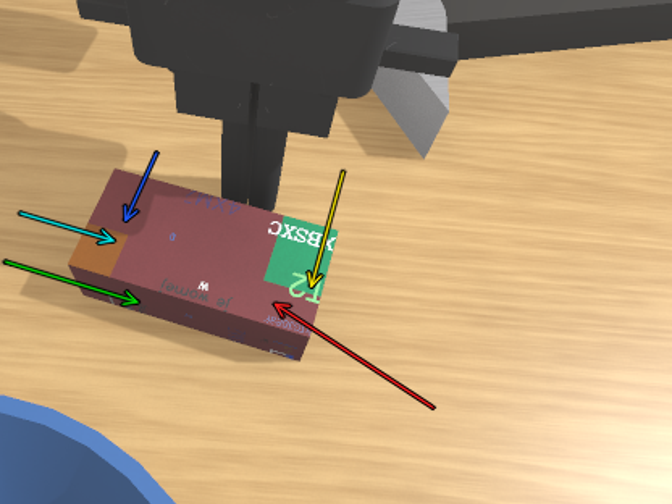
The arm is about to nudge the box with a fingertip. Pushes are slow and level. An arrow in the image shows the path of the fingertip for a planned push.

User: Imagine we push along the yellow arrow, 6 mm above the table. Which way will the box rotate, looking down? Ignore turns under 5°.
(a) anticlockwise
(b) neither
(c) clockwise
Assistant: c
